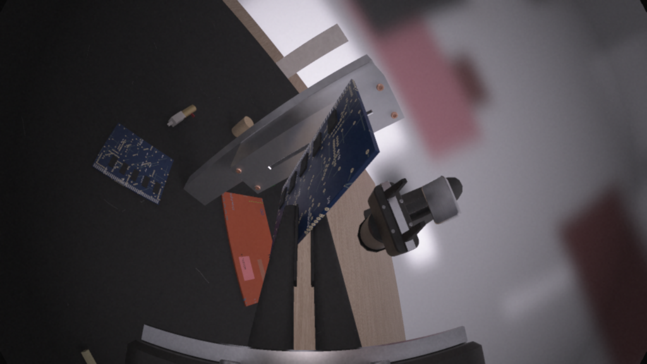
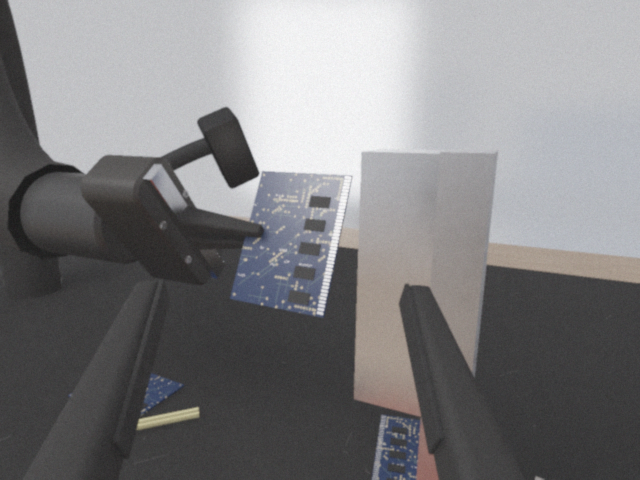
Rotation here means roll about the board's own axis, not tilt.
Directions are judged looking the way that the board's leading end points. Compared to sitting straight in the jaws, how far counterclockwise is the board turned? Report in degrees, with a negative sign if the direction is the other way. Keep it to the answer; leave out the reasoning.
-25.2

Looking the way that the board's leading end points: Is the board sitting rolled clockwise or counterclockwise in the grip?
Clockwise

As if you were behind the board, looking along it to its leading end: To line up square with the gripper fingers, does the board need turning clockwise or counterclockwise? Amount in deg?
Counterclockwise, 25.2°
